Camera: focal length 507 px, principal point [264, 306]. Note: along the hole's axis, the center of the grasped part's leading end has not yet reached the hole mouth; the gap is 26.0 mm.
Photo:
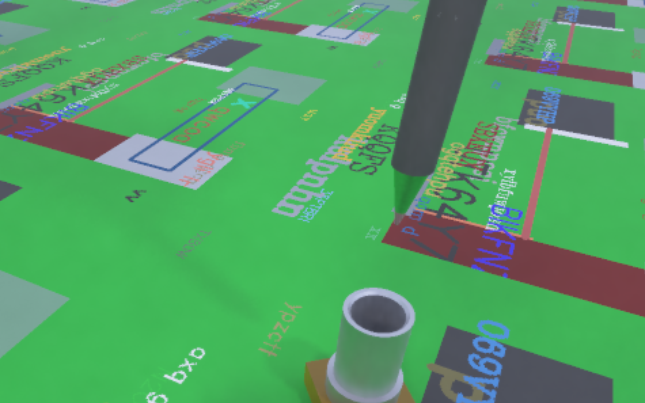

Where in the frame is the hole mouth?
[378, 311]
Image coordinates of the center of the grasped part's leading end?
[396, 224]
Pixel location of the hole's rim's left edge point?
[351, 305]
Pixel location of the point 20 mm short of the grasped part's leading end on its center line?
[416, 151]
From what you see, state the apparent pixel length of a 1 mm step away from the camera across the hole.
2.4
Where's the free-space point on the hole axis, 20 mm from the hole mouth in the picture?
[391, 255]
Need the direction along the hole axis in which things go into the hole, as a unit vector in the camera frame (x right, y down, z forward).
[-0.01, 0.73, 0.68]
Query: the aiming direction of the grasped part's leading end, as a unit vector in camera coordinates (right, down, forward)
[-0.05, 0.72, 0.69]
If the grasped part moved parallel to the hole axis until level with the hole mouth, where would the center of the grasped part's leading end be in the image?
[380, 299]
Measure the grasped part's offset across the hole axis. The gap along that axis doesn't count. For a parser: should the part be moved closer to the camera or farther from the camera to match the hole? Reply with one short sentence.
It should be moved closer to the camera.
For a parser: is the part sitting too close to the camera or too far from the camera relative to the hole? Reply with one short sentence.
It is too far from the camera.
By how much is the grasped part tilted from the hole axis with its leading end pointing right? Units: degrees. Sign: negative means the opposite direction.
-2.3
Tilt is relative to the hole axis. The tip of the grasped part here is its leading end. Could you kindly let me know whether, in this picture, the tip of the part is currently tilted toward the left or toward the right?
The tip is tilted toward the left.
